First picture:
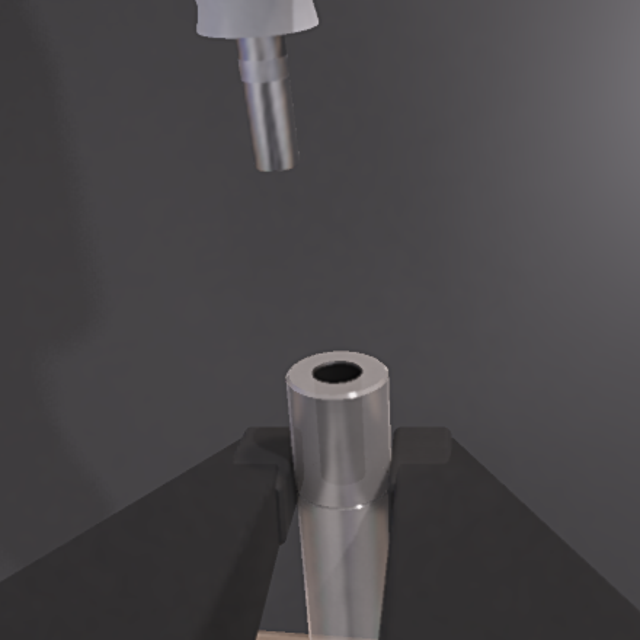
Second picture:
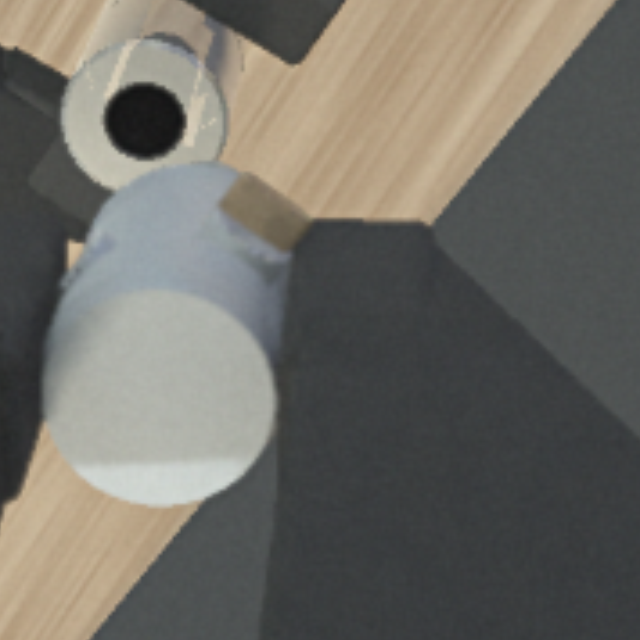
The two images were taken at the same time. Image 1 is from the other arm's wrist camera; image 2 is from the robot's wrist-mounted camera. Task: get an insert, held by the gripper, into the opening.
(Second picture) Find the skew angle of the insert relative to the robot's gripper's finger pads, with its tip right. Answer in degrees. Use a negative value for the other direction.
0
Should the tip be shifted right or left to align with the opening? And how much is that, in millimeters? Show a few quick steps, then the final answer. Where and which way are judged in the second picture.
Tip at (210, 197), opening at (144, 121)
Gap along the axis ≈ 23.5 mm
Pushed straight in, it lands at (234, 90)
Its miss has a component of 78.0 px right
Scale that way ≈ 13.87 px/mm
Offset = 78.0 / 13.87 = 5.6 mm
Answer: 5.6 mm left
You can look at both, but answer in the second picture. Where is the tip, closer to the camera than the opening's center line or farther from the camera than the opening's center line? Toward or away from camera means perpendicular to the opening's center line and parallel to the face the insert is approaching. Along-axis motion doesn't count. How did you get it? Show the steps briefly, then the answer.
The second picture: tip at (210, 197), opening at (144, 121)
The first picture: tip at (276, 165), opening at (337, 372)
Let g be the gap along the axis, d the offset away from the second picture's camera, and s the offset to the right in the second picture
s ≈ 5.6 mm
In the second picture it looks 3.3 mm out along the axis: 0.32 g + 0.95 d - 0.05 s = 3.3
In the first picture it looks 23.1 mm out along the axis: 0.89 g + 0.09 d + 0.44 s = 23.1
Solving: g = 23.6 mm, d = -4.2 mm
Answer: closer
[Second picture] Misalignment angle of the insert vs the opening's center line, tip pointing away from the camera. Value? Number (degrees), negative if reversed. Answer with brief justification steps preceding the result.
If it were straight, the insert would be seen about 20° from end-on
It's seen about 17° from end-on
Its tail end leans 20 - 17 = 3° closer to the camera, so its tip points farther from the camera
Answer: 3
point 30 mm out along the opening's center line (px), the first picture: (321, 111)
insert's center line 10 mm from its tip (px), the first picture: (264, 70)
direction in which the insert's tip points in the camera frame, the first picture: [0.05, 0.85, 0.53]
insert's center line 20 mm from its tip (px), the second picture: (184, 299)
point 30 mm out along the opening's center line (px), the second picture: (95, 269)
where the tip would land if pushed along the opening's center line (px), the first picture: (293, 357)
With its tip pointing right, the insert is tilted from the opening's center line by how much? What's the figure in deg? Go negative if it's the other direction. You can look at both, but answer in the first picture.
3
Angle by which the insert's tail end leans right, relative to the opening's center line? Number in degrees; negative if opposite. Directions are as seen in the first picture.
-3
